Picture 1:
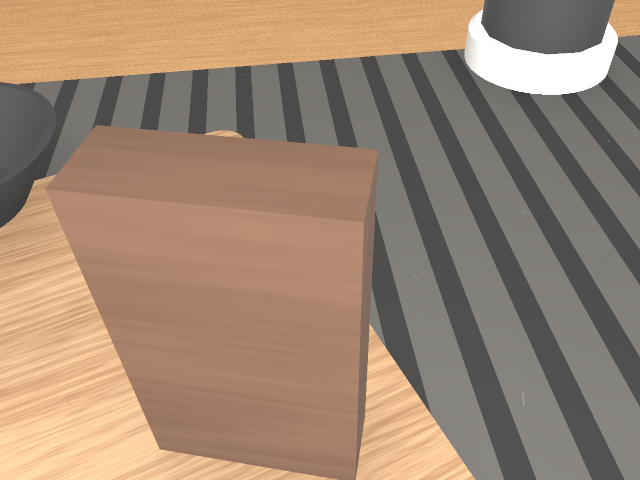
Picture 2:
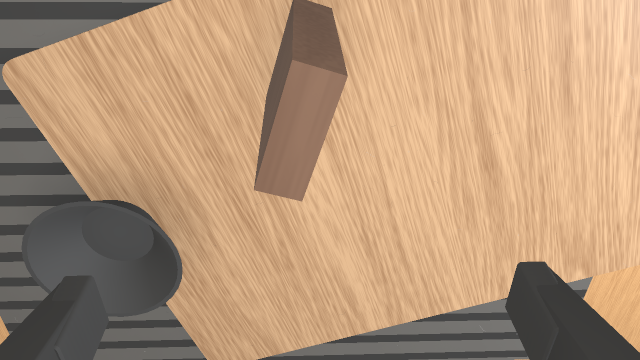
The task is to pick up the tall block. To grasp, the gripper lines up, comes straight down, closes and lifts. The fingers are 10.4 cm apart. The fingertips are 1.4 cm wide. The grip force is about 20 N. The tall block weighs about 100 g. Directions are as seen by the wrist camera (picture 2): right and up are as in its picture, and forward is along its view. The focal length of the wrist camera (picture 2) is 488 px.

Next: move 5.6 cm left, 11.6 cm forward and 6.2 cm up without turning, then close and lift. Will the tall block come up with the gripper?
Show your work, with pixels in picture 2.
Open fingertips: [94, 113] and [307, 109]
Their height above the table: 7.9 cm
Way in: a finger hits the tall block at [310, 123].
Answer: No.

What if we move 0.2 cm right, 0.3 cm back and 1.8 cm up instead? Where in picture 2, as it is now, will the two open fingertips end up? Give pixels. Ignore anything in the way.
[107, 228] and [524, 216]

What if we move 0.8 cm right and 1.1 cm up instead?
[135, 255] and [542, 242]

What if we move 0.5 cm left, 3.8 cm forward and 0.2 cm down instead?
[138, 276] and [451, 267]
